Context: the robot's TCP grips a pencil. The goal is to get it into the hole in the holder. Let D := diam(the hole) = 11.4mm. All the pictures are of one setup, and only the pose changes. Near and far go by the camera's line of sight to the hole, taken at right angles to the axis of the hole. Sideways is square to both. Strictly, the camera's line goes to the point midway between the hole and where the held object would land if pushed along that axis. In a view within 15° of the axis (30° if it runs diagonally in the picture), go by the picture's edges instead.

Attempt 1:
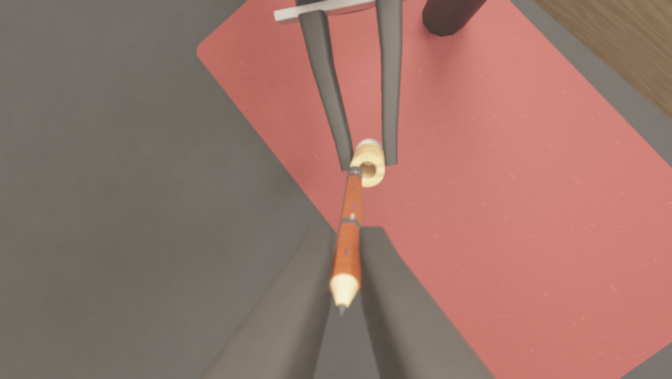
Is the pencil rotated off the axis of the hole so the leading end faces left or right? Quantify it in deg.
2.4 deg left
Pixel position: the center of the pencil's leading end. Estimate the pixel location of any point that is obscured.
[354, 172]
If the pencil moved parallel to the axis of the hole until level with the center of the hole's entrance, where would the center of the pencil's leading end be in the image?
[355, 171]
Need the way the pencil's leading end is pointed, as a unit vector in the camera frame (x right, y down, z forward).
[0.08, -0.32, 0.94]

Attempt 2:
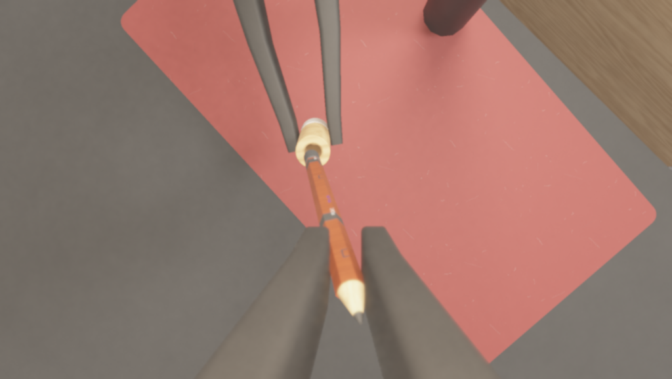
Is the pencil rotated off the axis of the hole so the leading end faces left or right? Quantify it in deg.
8.3 deg left
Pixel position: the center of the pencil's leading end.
[311, 156]
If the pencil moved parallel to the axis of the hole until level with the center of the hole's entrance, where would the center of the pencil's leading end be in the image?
[311, 152]
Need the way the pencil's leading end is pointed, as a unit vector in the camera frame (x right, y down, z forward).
[-0.17, -0.42, 0.89]

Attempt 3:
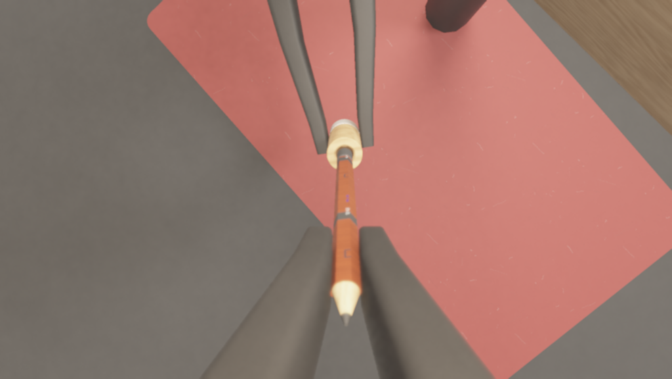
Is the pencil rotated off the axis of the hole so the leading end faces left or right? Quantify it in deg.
0.0 deg
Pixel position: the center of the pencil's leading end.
[344, 154]
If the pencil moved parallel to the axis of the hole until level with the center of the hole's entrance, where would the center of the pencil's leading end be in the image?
[344, 154]
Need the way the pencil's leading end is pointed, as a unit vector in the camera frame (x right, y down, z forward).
[0.02, -0.43, 0.90]

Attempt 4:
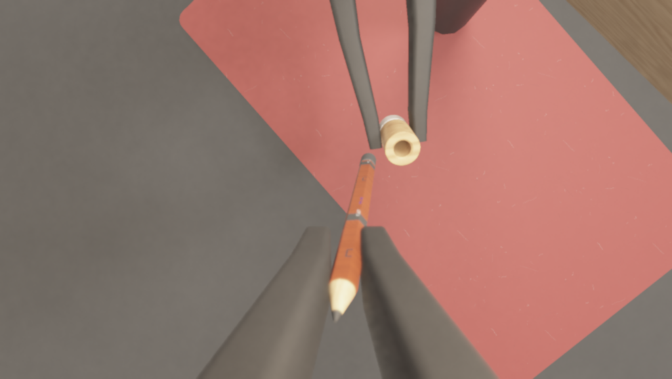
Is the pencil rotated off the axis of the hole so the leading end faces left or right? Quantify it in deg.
6.7 deg right
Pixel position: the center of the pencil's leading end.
[368, 159]
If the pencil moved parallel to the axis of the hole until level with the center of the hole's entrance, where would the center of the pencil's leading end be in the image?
[368, 156]
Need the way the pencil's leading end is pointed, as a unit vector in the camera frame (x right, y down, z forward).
[0.15, -0.40, 0.90]

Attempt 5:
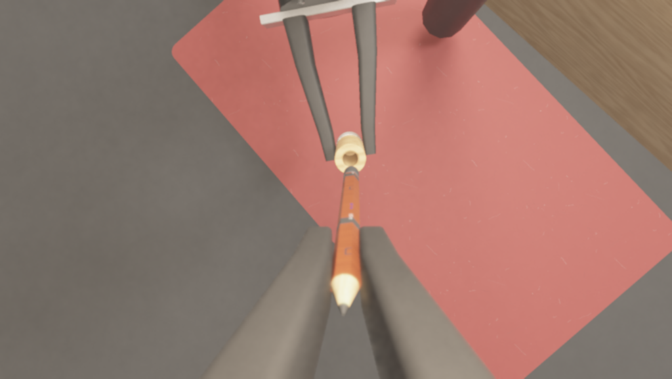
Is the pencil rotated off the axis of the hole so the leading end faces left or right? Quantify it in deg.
1.7 deg right
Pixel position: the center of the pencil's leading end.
[351, 172]
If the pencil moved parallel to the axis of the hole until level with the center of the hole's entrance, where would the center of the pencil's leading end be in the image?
[350, 161]
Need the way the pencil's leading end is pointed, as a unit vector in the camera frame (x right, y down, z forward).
[0.06, -0.32, 0.94]

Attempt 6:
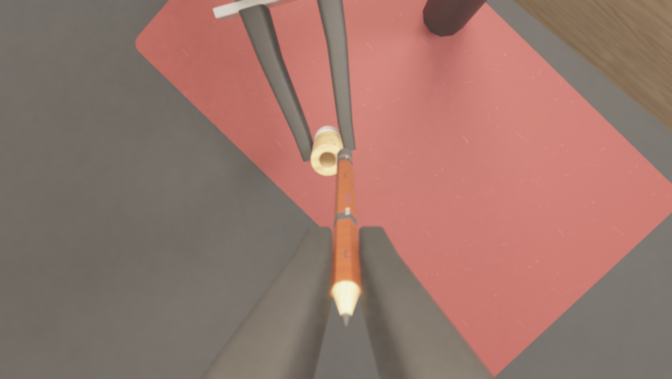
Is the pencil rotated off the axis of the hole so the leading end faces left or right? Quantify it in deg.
1.5 deg right
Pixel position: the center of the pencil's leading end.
[344, 154]
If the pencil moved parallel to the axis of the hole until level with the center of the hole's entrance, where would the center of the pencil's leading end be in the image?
[344, 149]
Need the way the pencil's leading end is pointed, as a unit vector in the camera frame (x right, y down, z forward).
[0.02, -0.43, 0.90]
